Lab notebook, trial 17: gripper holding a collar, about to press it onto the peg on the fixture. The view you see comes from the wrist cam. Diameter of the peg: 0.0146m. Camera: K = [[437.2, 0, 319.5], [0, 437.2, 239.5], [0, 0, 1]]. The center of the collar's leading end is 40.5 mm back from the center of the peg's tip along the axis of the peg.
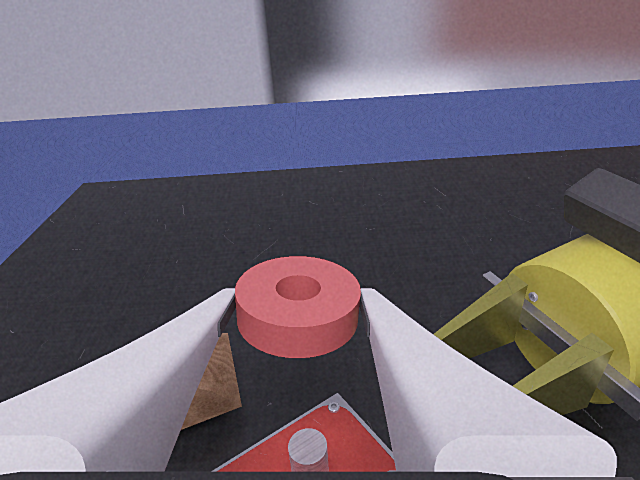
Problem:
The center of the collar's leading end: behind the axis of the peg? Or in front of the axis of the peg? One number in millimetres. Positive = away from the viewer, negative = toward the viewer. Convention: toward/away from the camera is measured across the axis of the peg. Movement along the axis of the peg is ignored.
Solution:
26.1
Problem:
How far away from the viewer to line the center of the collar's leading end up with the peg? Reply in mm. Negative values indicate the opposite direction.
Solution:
-26.1
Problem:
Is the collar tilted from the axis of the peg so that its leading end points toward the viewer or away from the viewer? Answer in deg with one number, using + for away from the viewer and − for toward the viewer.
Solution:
-3.3
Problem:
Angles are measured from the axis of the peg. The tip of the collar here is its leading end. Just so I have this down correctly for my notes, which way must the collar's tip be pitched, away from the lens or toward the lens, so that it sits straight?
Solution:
Away
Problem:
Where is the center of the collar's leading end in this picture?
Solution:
(297, 316)
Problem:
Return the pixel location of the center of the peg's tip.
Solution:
(307, 445)
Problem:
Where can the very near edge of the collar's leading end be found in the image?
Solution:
(303, 358)
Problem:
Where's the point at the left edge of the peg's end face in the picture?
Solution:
(288, 448)
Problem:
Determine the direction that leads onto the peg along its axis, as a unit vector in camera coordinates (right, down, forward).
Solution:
[0.05, 0.85, 0.52]
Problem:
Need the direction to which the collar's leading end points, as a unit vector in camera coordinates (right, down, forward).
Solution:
[-0.03, 0.89, 0.46]
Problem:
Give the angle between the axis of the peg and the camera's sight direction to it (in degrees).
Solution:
33.6 deg
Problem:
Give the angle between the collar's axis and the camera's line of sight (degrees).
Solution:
52.4 deg
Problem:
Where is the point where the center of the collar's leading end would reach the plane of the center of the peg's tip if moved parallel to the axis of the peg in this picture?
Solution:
(305, 389)
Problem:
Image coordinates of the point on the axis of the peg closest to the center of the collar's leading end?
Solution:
(299, 370)
